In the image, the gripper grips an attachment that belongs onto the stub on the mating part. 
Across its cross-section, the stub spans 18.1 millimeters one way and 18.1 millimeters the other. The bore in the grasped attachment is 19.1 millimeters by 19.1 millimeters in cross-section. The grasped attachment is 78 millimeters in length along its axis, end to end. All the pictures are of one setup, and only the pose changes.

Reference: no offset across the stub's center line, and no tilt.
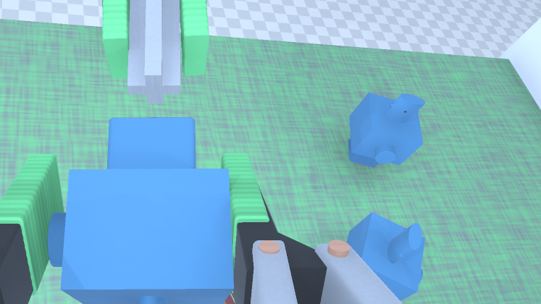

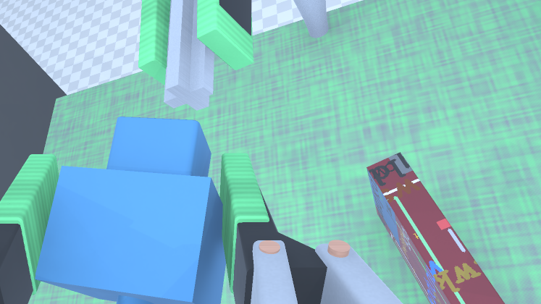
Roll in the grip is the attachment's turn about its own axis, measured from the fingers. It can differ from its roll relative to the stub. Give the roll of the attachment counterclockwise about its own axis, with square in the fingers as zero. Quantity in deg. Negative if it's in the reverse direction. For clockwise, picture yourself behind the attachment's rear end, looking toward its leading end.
12.8

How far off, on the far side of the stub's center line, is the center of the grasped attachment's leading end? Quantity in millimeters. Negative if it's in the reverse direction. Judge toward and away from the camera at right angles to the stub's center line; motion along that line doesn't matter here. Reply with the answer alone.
-7.2

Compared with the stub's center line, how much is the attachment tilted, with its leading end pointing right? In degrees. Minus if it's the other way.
6.1

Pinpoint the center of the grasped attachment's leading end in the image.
[166, 136]

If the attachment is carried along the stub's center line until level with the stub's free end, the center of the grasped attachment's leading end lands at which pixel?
[169, 86]

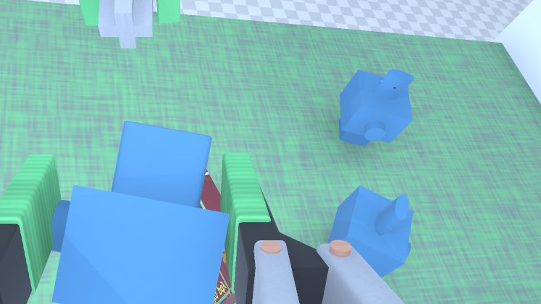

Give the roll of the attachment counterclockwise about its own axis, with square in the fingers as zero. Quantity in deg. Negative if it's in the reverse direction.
1.8

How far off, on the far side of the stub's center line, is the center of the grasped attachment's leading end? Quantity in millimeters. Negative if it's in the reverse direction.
1.7

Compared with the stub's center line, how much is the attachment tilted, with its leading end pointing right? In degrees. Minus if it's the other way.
9.6

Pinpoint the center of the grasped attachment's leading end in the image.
[169, 135]

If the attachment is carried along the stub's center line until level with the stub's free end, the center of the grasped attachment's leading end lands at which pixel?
[169, 36]

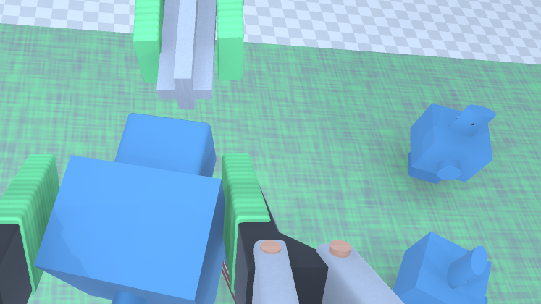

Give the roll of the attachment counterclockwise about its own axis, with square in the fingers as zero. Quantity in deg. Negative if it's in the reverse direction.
8.7

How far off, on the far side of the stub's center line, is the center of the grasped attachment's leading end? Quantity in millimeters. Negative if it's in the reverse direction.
5.9

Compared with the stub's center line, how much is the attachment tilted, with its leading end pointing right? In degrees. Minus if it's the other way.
9.4

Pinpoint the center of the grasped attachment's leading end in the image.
[174, 137]

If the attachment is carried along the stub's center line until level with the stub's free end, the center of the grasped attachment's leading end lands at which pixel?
[177, 103]

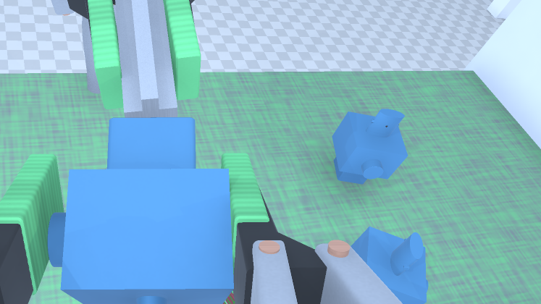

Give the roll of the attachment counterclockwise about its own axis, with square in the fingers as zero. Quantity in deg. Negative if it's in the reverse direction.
0.0

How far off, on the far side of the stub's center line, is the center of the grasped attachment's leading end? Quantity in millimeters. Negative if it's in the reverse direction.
-0.1

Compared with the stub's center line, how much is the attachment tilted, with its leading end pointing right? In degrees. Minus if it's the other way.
6.0

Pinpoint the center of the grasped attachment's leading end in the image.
[153, 136]

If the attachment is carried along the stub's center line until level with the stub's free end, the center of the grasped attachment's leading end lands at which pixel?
[151, 114]

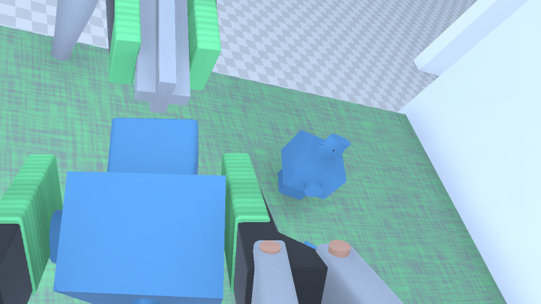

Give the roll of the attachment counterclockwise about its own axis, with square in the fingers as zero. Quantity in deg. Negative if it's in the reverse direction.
3.0

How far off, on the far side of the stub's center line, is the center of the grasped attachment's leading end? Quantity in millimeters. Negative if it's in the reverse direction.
2.1

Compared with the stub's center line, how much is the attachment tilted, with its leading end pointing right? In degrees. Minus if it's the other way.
3.6

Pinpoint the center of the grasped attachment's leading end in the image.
[158, 135]

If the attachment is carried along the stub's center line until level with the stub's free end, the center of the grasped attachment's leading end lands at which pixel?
[158, 101]
